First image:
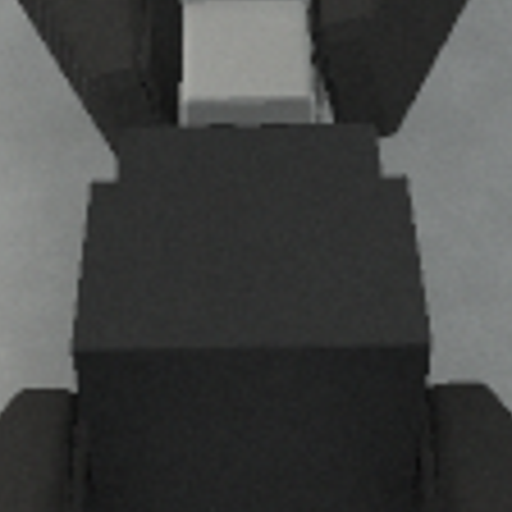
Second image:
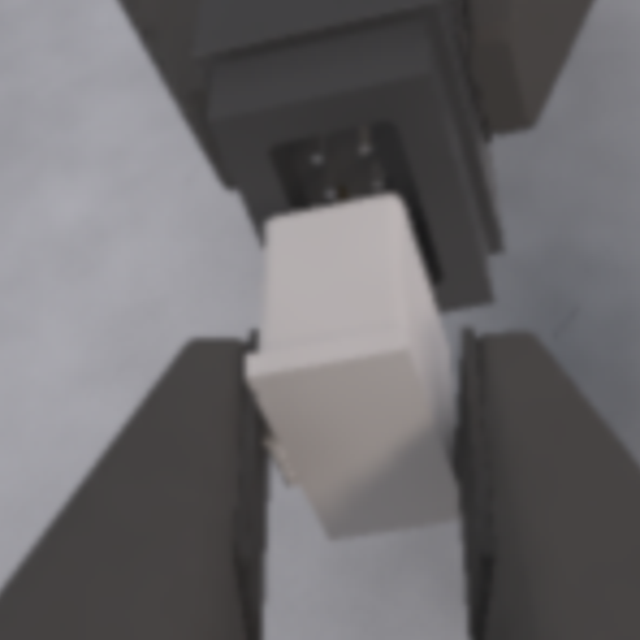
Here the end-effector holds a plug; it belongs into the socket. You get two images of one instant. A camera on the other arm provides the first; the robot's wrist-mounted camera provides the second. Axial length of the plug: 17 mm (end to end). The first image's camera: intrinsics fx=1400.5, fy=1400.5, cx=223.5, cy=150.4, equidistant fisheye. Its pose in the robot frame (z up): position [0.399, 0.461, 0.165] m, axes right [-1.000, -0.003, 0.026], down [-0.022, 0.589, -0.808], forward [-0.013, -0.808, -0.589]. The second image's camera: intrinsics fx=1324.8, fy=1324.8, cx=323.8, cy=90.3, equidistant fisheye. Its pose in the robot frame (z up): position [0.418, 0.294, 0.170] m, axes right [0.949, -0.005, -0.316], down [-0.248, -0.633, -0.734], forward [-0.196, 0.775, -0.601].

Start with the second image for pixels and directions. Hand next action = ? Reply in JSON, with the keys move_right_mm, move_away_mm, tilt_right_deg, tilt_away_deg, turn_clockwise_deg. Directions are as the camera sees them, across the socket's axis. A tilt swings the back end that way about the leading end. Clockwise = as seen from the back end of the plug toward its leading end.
{"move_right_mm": 0.0, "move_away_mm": 0.0, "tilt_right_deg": 0, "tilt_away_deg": 0, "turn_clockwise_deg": 0}
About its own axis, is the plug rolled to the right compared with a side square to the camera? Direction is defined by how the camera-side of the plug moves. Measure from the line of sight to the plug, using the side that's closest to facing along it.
no
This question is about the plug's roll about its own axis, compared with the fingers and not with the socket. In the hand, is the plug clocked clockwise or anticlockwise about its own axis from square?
anticlockwise
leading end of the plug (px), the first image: [249, 193]
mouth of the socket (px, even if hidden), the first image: [250, 263]
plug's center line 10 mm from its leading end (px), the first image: [248, 122]
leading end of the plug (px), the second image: [361, 290]
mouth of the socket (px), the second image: [360, 218]
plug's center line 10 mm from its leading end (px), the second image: [363, 382]
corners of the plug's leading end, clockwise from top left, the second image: [262, 217], [398, 190], [451, 354], [329, 376]
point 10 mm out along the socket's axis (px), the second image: [361, 301]
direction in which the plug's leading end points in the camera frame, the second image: [0.01, -0.60, 0.80]
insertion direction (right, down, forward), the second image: [0.01, -0.61, 0.80]
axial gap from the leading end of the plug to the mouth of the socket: 8.7 mm
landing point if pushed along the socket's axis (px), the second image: [360, 218]
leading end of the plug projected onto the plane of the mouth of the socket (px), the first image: [250, 263]
